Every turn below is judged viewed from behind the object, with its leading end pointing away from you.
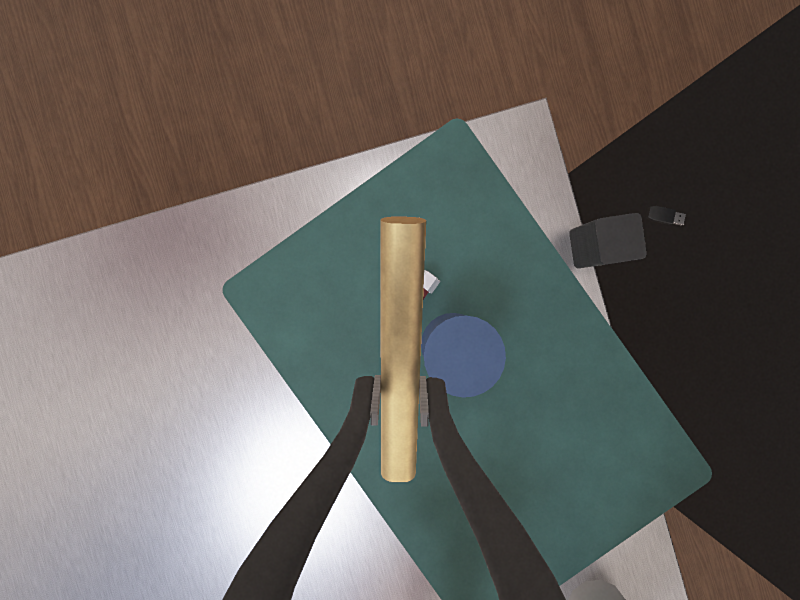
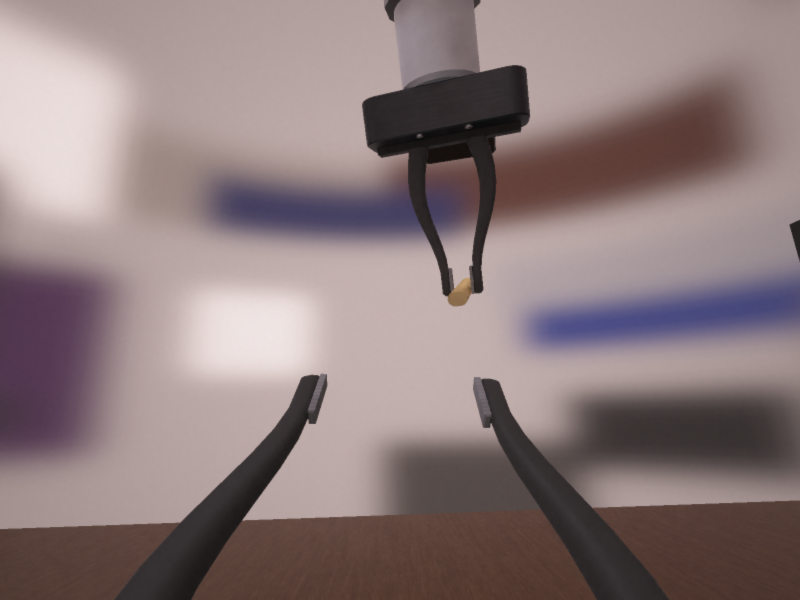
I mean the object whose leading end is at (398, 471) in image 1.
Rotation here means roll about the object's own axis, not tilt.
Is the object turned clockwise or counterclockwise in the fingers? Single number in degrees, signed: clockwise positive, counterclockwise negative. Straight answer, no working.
0
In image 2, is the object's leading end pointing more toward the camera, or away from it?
toward
